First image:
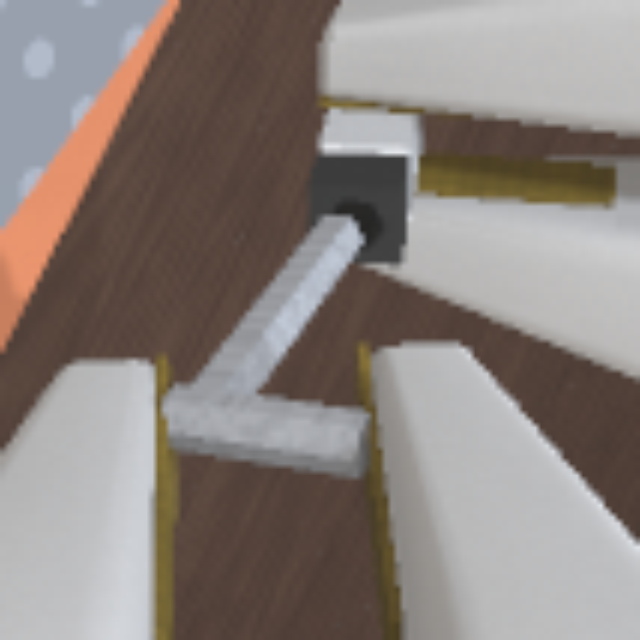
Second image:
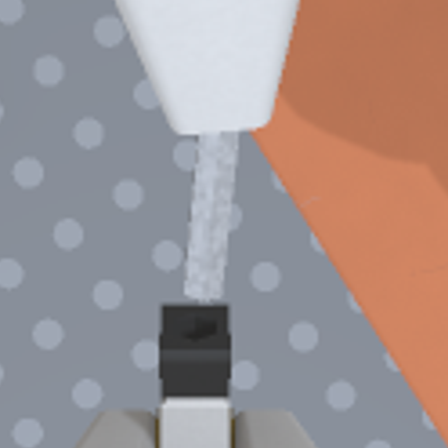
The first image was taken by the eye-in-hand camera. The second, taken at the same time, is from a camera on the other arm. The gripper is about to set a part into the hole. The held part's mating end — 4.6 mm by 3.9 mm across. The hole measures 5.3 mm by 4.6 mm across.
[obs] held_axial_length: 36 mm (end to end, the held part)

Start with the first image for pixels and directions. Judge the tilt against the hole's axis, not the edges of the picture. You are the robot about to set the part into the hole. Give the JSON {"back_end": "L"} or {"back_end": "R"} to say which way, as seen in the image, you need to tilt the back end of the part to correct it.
{"back_end": "R"}
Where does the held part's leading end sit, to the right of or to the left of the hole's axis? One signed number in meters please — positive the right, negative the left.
-0.001
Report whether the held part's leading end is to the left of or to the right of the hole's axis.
left
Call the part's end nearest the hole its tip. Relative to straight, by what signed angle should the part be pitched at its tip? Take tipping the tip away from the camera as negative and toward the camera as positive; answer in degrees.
+3°
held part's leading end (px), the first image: [339, 235]
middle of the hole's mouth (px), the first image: [355, 225]
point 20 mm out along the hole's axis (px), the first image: [328, 347]
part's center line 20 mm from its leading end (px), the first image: [264, 336]
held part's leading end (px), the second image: [201, 294]
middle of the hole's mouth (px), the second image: [195, 326]
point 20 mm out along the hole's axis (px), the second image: [195, 155]
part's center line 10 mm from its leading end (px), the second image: [211, 203]
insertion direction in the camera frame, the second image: [0.00, 0.79, 0.61]
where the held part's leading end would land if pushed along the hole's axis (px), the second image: [201, 320]
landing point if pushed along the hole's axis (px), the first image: [343, 217]
